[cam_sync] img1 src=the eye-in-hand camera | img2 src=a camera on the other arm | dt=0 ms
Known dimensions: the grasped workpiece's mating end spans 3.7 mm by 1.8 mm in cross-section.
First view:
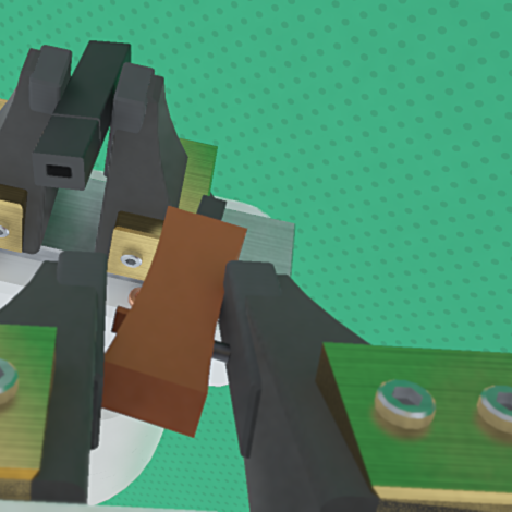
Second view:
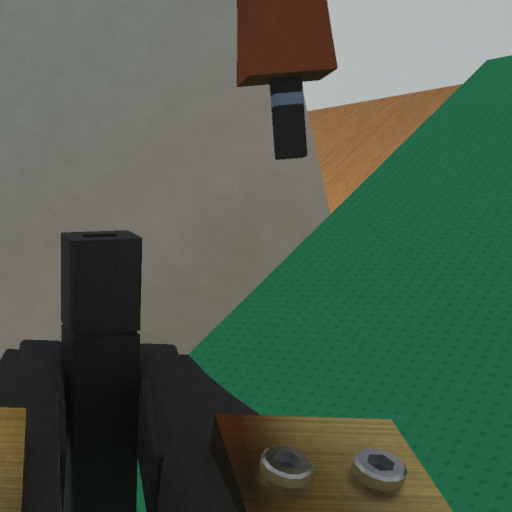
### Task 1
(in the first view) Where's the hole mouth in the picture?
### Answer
(58, 171)

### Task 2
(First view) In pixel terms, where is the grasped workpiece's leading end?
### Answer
(213, 202)

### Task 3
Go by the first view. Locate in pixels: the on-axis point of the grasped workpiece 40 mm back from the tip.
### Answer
(157, 370)

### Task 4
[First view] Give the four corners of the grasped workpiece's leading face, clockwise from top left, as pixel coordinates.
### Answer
(202, 193), (227, 200), (224, 211), (200, 204)

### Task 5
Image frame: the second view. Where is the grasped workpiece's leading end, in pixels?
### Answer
(291, 157)

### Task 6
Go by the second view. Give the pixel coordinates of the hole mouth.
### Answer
(100, 235)

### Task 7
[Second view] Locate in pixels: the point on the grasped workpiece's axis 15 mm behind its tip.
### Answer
(282, 40)

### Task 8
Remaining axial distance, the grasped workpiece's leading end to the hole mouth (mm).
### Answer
8.5 mm

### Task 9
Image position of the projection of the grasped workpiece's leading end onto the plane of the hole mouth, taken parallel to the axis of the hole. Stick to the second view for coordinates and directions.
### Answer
(286, 223)

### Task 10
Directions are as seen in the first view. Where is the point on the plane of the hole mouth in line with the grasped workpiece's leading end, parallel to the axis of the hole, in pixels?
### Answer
(220, 168)

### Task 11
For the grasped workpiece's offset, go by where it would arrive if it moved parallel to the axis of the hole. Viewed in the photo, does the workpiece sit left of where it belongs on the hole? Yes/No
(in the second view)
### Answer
No

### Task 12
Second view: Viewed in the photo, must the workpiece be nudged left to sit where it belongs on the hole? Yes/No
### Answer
Yes

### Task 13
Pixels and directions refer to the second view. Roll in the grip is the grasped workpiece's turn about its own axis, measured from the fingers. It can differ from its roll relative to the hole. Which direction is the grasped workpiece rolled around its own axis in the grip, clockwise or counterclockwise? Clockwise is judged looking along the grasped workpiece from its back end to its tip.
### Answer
clockwise

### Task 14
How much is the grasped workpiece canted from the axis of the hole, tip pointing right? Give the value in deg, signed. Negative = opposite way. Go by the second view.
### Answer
6.4

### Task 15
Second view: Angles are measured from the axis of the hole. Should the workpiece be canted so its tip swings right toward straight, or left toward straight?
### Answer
Left

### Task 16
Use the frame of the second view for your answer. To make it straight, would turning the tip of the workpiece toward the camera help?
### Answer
No

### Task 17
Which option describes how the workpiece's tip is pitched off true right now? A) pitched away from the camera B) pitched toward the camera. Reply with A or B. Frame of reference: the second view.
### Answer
B

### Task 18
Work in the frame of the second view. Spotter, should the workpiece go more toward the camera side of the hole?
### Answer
Yes

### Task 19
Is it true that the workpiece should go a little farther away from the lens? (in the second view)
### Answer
No
